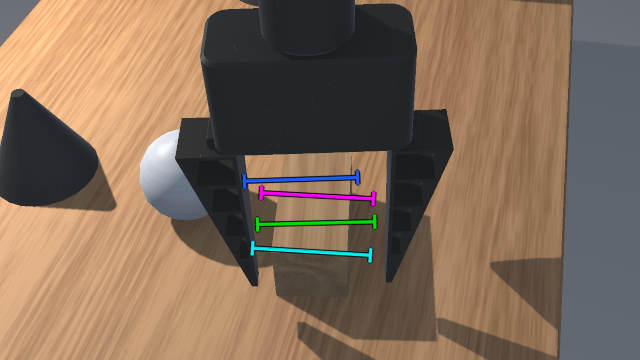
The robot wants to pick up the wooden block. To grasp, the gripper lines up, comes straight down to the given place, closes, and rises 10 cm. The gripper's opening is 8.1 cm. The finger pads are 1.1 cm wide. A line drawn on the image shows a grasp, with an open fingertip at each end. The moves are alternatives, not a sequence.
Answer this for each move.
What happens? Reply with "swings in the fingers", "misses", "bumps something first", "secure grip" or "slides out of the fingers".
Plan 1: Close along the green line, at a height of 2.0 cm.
secure grip
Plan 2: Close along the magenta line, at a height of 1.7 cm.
secure grip
